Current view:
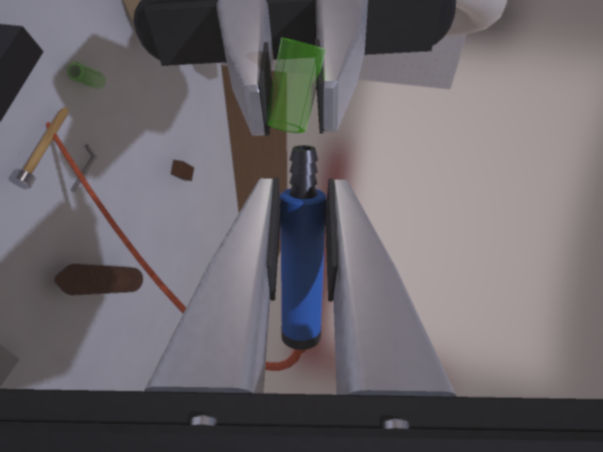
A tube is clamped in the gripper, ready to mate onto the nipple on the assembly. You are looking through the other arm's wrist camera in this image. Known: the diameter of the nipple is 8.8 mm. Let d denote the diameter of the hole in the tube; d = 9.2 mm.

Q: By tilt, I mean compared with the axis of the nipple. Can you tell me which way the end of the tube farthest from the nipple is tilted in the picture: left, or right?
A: Right
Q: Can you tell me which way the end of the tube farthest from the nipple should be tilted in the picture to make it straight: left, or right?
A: Left
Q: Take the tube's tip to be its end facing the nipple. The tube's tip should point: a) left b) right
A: b
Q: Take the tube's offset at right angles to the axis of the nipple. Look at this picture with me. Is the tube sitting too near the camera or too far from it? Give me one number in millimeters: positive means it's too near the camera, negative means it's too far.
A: -13.4 mm
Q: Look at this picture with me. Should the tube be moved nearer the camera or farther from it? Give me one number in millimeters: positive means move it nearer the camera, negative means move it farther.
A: +13.4 mm
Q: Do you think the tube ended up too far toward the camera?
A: No
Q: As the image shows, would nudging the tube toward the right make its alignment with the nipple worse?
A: No
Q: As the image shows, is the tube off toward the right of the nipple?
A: No
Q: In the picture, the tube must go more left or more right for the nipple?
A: More right
